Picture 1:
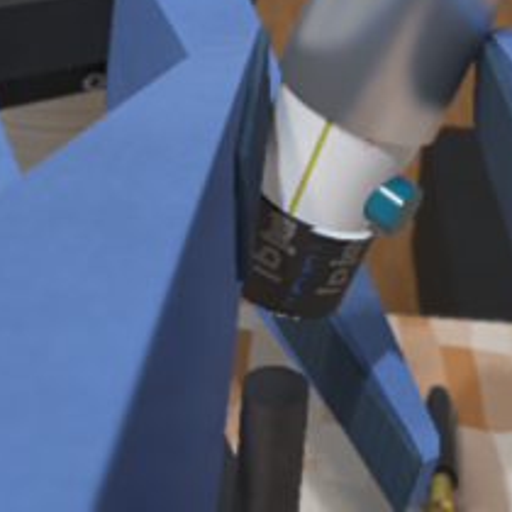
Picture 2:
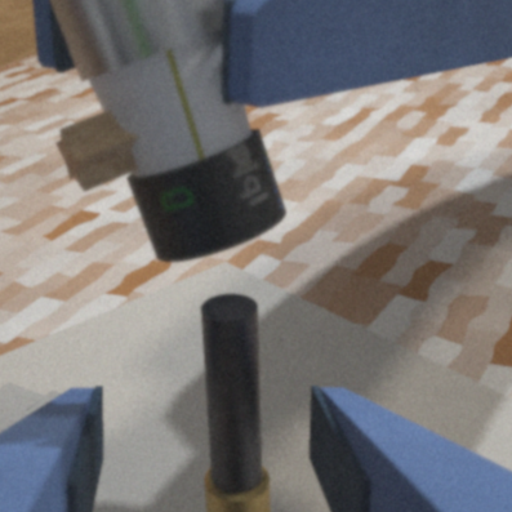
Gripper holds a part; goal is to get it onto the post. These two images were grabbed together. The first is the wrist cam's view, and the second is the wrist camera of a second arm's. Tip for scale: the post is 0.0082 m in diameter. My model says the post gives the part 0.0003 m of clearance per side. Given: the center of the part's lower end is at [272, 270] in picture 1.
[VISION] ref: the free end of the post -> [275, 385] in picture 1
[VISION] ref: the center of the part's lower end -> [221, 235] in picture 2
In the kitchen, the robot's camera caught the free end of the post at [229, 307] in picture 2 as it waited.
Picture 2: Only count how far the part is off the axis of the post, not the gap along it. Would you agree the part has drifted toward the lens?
Yes

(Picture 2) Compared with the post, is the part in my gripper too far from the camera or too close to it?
It's too close to the camera.

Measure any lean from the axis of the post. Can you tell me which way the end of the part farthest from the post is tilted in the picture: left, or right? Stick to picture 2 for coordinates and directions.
Left

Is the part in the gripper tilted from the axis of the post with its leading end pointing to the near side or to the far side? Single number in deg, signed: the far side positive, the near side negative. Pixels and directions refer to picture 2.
-11

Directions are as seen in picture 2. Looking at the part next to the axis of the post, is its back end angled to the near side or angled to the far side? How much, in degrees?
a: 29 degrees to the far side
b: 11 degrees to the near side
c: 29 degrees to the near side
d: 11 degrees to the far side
d
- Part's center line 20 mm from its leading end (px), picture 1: [341, 129]
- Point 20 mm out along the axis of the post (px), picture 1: [287, 232]
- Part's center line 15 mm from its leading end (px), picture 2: [183, 127]
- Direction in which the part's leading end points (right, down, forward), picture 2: [0.34, 0.90, 0.26]
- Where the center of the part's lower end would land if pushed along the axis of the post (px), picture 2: [225, 320]
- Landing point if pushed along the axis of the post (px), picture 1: [265, 366]

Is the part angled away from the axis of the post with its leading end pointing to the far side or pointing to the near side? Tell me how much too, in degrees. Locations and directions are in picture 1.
Far side, 1 degree

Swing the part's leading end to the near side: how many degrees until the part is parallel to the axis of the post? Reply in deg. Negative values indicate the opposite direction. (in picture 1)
1
